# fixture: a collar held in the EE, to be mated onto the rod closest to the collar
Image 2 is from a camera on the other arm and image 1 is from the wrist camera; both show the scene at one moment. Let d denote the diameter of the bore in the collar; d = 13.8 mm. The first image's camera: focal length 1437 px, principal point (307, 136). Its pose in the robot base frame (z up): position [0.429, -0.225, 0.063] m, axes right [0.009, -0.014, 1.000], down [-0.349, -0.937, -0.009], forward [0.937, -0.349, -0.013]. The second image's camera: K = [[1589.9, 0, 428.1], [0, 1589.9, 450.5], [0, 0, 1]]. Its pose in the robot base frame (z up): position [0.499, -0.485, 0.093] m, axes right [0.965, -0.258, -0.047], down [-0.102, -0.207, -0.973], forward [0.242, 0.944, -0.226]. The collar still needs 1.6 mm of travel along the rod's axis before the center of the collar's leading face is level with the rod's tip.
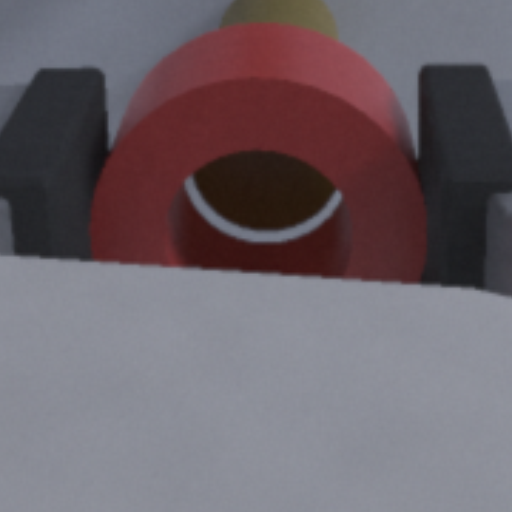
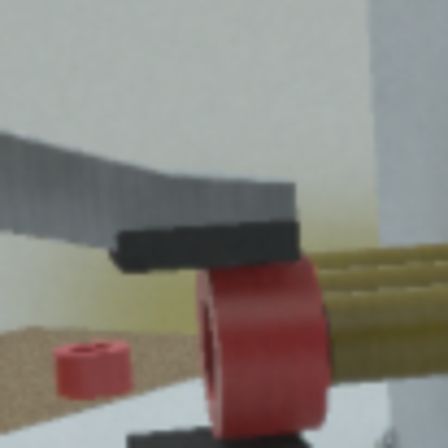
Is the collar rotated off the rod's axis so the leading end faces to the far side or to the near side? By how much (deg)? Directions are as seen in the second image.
0 degrees
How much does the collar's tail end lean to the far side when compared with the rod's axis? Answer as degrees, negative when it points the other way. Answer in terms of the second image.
0
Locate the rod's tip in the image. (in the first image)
(266, 161)
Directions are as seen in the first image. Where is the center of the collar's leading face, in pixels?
(265, 165)
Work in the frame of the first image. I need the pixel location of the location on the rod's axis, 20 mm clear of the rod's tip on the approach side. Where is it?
(256, 265)
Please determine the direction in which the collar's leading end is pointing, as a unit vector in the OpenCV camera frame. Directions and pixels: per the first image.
[0.01, -0.35, 0.94]
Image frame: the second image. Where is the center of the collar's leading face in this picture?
(311, 341)
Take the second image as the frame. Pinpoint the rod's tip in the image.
(323, 341)
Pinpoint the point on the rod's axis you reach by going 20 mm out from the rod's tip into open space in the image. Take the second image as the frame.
(179, 353)
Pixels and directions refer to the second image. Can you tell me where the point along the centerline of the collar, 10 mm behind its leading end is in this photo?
(240, 347)
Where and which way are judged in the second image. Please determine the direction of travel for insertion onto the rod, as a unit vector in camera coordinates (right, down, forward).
[0.96, -0.10, 0.24]
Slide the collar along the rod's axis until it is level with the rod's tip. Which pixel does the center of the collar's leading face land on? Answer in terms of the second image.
(322, 341)
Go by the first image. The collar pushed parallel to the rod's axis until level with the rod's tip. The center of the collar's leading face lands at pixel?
(266, 158)
